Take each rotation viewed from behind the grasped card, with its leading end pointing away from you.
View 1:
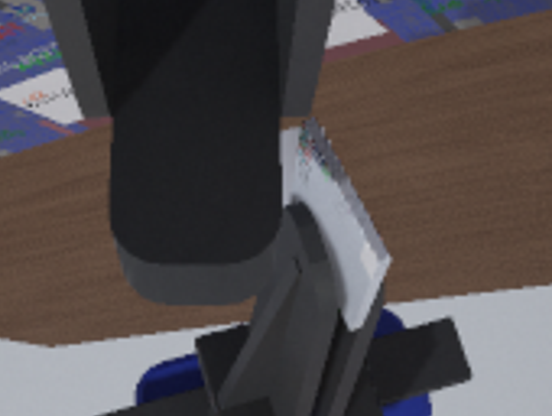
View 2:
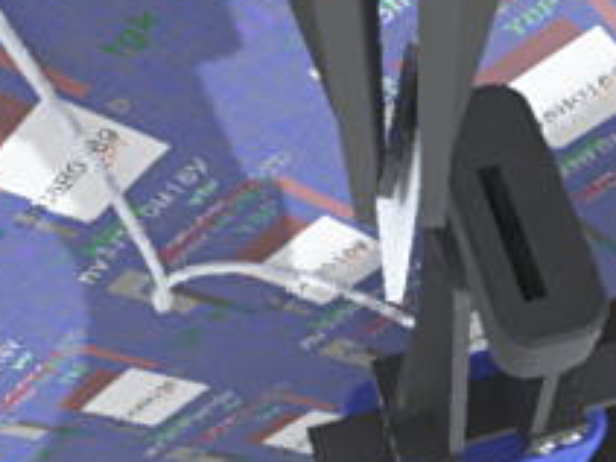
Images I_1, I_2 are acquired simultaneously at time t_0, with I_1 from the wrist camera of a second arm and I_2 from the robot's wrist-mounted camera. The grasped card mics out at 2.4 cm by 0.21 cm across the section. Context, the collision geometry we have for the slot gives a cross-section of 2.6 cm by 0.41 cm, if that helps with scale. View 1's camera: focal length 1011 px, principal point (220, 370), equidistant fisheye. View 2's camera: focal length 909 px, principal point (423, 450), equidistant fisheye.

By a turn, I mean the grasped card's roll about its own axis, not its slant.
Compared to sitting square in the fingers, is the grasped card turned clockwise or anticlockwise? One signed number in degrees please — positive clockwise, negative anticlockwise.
8
